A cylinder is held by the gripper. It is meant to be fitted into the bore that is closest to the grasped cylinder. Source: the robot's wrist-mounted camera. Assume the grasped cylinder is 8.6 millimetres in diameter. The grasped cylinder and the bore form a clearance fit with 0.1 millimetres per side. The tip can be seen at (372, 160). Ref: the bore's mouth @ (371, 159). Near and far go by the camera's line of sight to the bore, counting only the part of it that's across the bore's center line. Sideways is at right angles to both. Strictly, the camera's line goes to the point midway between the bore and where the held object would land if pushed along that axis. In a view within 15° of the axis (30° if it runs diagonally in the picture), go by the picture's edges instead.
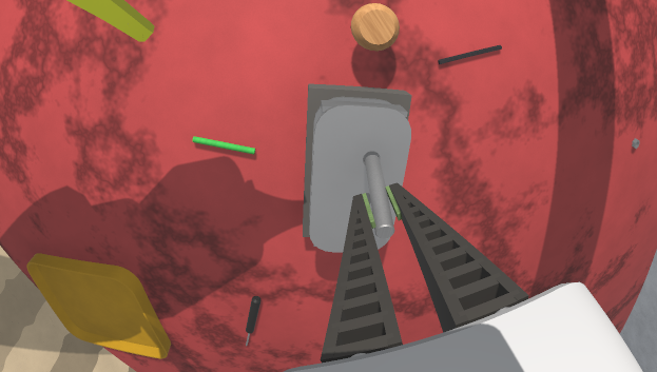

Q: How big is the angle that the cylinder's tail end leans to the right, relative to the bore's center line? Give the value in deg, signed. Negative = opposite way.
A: -7

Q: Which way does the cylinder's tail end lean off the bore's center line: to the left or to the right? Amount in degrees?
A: 7° left

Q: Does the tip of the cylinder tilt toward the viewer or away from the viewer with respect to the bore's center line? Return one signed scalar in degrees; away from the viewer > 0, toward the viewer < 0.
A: -6

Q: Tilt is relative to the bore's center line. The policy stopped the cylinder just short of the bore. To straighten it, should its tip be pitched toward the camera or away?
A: Its tip should be pitched away from the camera.

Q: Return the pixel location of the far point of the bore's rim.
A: (374, 165)

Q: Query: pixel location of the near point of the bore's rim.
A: (368, 153)

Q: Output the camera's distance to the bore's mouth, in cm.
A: 18.1 cm

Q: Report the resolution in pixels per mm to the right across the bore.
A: 1.7

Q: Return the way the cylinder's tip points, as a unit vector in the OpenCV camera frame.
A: [0.06, -0.60, 0.80]

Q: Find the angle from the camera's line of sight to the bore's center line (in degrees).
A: 27

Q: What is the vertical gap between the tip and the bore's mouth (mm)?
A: 2

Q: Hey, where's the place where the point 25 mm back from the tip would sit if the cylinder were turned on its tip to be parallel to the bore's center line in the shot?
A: (381, 181)

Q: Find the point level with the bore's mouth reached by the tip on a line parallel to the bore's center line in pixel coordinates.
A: (371, 159)
